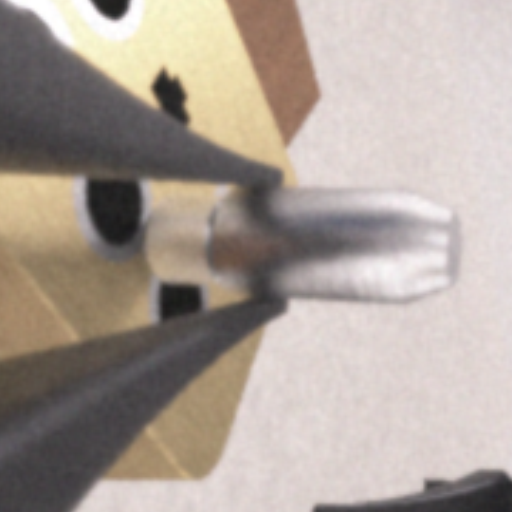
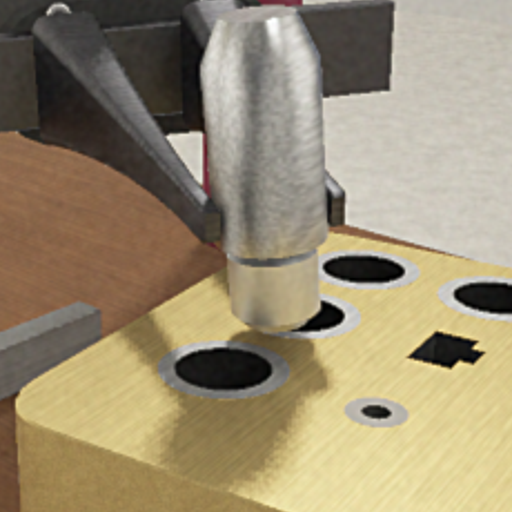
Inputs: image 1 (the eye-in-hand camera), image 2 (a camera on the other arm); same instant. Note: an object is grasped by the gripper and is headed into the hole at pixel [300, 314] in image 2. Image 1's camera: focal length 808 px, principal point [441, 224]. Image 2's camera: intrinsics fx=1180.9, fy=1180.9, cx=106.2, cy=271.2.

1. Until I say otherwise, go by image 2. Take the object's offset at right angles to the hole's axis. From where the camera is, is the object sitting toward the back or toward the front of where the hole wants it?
front
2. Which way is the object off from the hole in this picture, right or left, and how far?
Left, 3.8 mm
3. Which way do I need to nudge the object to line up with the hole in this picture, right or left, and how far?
Right, 3.8 mm
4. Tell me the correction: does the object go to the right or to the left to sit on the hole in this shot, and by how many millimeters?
To the right, 3.8 millimeters
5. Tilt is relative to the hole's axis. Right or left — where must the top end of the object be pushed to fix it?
It must be pushed to the right.
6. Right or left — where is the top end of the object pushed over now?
It is pushed over to the left.
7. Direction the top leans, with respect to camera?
Toward the camera.
